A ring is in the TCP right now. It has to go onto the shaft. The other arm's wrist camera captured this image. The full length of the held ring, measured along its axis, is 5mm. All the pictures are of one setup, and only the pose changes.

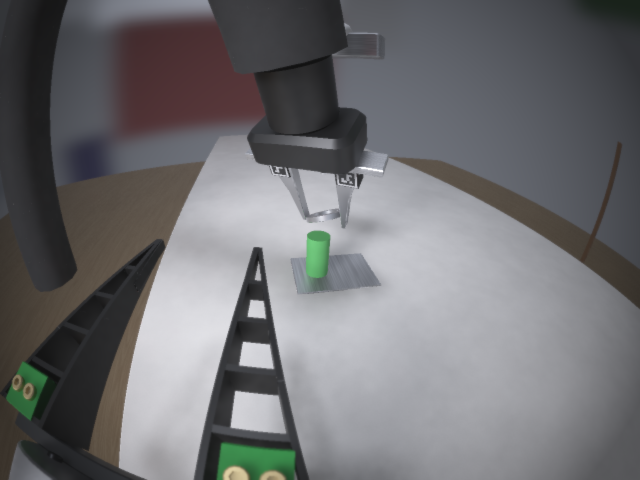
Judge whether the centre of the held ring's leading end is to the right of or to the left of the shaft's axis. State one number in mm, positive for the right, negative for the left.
6.5
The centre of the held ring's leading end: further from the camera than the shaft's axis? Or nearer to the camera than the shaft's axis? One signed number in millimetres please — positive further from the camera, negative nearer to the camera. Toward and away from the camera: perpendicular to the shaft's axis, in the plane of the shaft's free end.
-1.5
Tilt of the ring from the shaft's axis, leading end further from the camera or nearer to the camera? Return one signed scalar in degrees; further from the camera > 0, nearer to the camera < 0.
-16
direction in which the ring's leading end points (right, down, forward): [0.21, 0.96, 0.21]

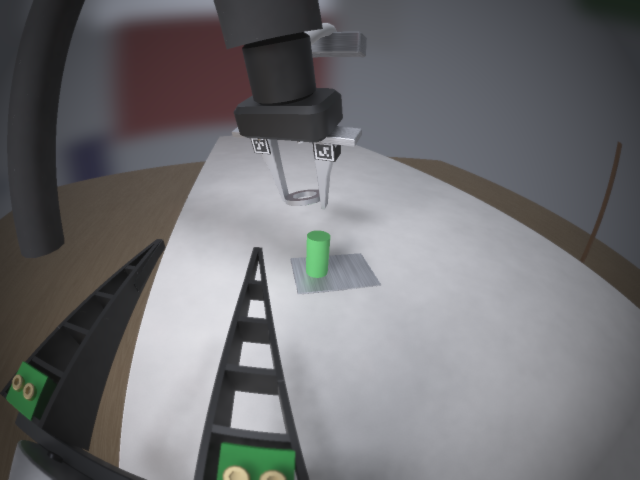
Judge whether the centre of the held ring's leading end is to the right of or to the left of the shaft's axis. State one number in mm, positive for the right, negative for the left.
-14.4
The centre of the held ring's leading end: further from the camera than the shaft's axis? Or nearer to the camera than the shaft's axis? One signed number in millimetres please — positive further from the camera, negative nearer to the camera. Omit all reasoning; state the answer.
11.6
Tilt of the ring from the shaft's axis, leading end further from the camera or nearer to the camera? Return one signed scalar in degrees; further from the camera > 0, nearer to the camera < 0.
-4
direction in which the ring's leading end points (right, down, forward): [0.13, 0.90, 0.42]

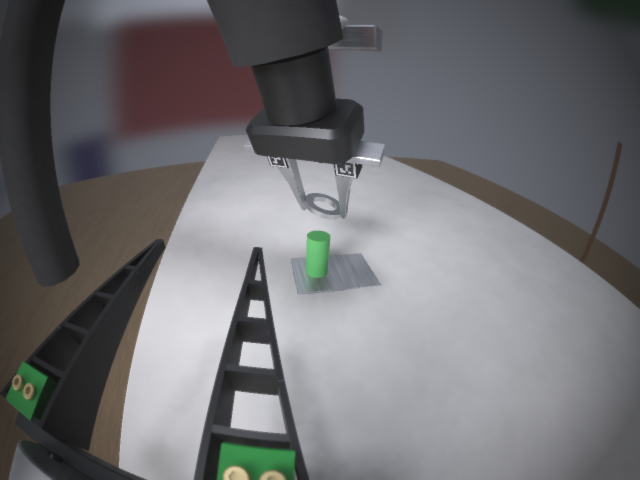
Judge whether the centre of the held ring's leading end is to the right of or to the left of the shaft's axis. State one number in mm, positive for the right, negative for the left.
2.9
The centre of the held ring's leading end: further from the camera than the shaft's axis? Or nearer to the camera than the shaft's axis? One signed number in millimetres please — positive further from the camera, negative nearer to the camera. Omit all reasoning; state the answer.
4.6
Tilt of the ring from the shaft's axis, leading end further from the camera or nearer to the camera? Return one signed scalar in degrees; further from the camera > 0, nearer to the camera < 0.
7
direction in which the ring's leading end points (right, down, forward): [-0.30, 0.77, 0.57]

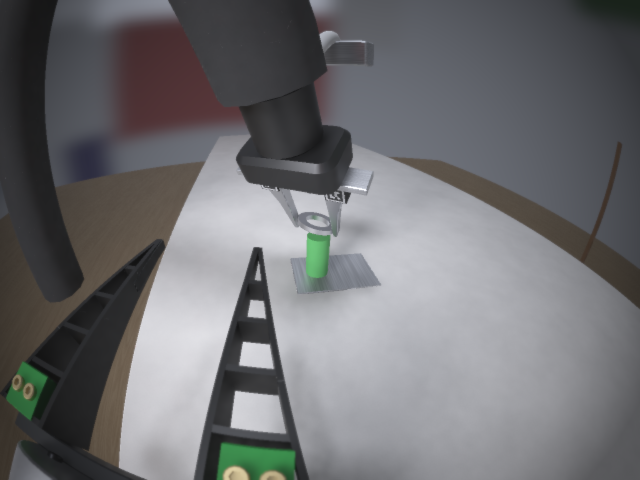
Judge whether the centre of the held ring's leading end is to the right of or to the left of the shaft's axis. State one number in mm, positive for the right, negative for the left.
-2.7
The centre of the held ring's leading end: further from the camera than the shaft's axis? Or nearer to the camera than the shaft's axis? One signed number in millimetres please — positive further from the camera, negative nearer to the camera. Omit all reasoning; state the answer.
4.1
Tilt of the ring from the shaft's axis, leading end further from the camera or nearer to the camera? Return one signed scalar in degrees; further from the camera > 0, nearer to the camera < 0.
1
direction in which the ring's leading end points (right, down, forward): [-0.25, 0.84, 0.48]

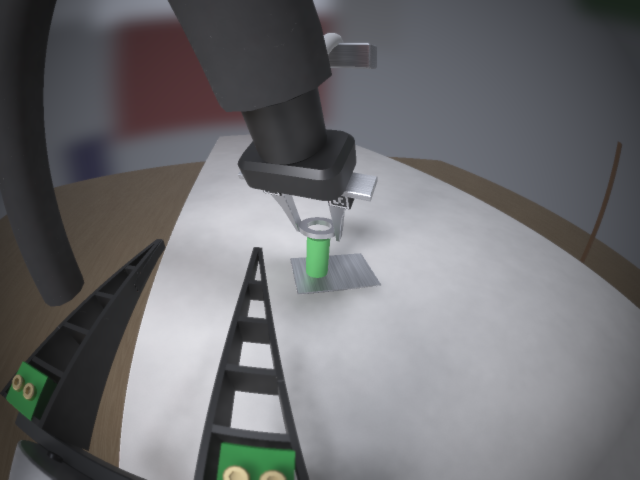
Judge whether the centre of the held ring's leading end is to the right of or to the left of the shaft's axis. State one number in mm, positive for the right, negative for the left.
0.0
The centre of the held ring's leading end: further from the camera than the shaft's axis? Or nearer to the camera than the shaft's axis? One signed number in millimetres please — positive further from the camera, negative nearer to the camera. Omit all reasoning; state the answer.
0.0
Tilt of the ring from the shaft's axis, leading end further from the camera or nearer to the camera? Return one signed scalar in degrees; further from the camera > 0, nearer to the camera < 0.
0
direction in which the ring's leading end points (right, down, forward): [-0.05, 0.88, 0.48]

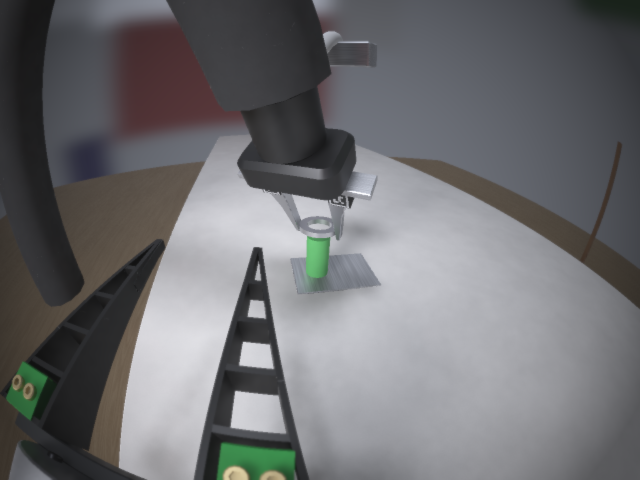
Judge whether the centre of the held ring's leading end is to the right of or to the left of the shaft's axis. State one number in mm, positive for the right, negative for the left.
0.0
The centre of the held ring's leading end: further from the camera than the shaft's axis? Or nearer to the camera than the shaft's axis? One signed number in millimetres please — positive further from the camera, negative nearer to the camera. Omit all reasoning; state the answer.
0.0
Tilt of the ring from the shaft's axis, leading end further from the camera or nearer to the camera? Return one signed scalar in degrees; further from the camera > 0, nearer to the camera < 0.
0
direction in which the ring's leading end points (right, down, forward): [-0.05, 0.88, 0.48]

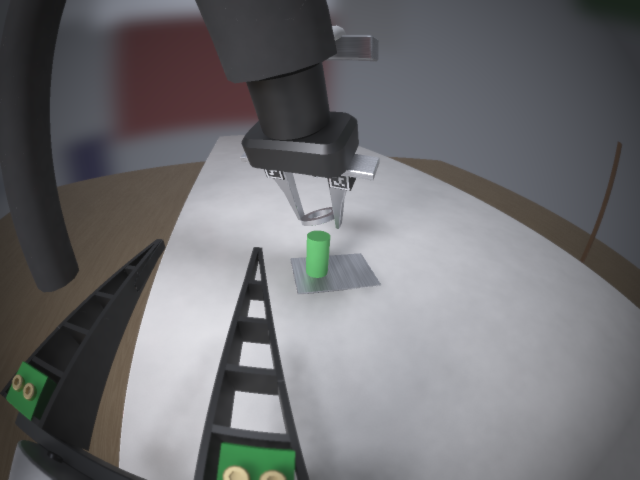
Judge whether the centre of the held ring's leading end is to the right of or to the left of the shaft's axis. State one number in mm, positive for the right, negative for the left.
1.3
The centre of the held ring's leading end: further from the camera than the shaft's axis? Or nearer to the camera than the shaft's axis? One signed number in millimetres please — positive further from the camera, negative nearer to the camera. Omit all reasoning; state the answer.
2.5
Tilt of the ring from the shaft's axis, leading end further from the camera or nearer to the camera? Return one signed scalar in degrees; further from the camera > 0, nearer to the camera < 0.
-9
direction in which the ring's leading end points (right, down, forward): [0.27, 0.91, 0.32]

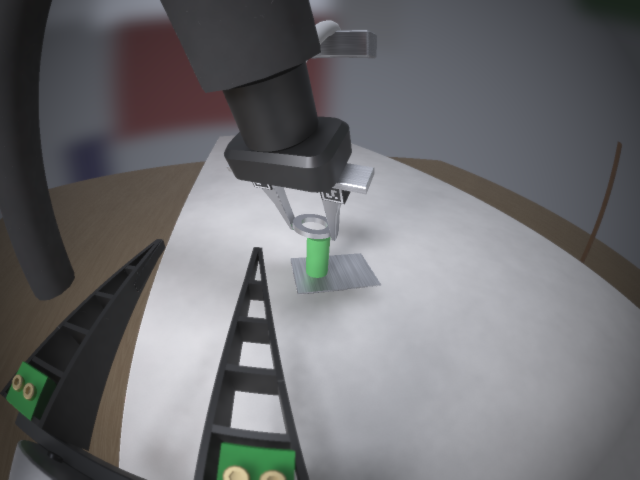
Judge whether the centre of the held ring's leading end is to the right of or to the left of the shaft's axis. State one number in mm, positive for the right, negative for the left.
-5.1
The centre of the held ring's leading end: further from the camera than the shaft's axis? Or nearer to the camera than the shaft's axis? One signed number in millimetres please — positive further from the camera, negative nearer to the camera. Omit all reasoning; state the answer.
-13.8
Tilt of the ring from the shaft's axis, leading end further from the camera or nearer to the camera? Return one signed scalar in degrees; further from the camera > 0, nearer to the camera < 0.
2
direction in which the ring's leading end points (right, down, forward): [-0.14, 0.85, 0.51]
